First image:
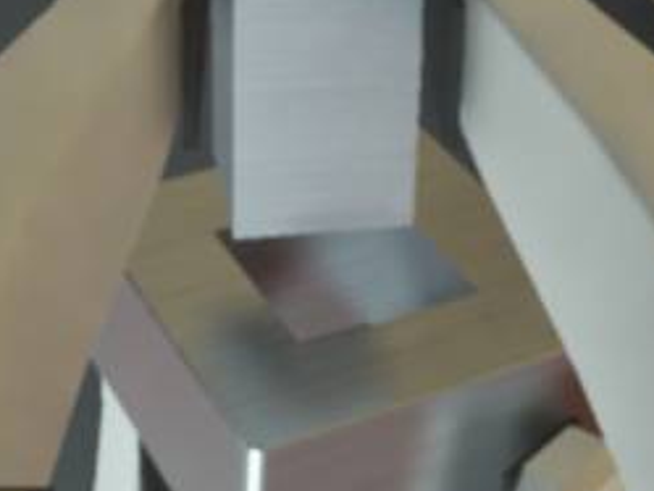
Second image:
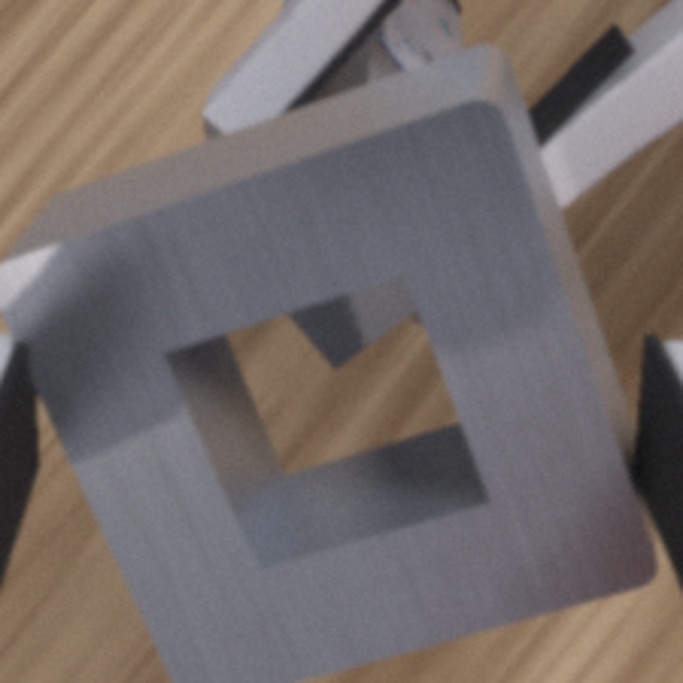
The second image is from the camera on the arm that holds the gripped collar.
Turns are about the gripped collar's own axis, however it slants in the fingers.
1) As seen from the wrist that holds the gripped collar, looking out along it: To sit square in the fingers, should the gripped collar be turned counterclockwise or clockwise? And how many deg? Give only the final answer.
Clockwise, 22°

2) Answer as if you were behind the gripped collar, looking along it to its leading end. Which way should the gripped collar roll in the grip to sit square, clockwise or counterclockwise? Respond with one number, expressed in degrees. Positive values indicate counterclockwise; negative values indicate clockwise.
-22

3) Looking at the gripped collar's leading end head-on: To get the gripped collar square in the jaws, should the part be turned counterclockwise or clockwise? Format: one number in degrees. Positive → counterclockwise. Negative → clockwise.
+22

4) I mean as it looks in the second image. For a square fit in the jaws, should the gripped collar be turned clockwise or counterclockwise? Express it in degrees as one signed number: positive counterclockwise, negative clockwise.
-22
